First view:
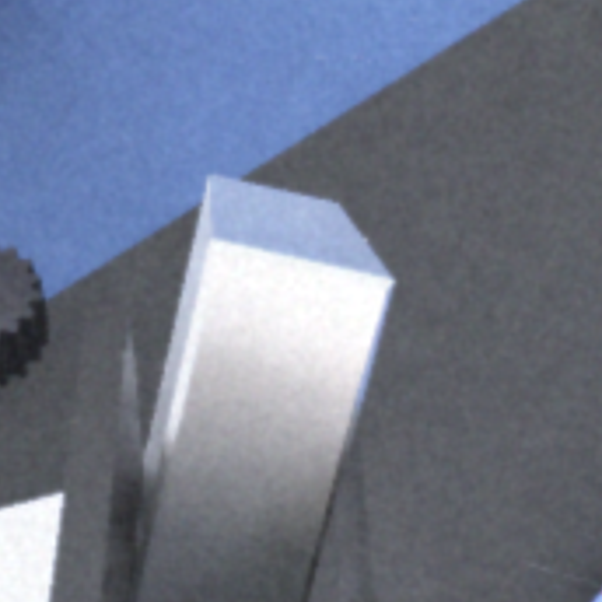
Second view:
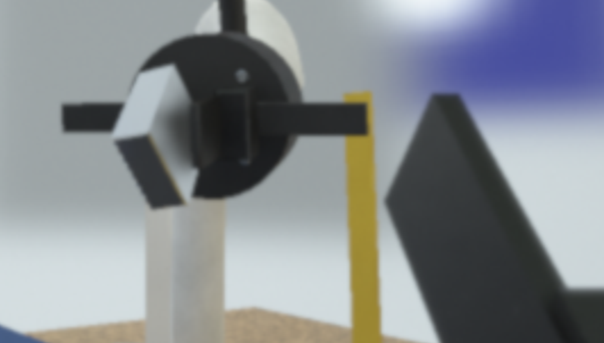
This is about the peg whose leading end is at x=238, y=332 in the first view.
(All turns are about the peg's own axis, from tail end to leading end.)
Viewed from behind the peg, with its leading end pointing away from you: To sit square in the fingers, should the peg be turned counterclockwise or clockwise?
Counterclockwise

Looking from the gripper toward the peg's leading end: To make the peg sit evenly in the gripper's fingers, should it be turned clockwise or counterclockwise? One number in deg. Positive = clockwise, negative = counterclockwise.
-13
